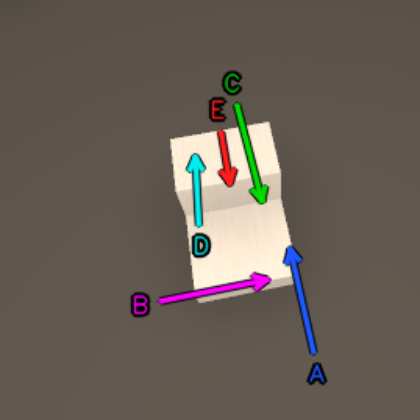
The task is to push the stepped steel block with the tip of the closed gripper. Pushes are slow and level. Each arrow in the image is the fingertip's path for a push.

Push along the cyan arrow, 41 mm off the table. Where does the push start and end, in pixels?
From (198, 224) to (195, 157)

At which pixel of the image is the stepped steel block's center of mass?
(232, 199)

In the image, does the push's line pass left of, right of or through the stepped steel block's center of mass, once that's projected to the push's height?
Left of it

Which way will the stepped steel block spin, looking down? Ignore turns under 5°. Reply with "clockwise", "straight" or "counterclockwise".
clockwise
